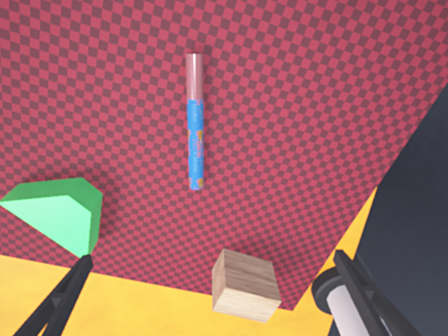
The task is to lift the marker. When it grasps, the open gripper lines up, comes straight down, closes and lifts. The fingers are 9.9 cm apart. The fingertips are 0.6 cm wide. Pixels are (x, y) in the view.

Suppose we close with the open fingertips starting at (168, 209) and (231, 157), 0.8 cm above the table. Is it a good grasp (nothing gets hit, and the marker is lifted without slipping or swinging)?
No
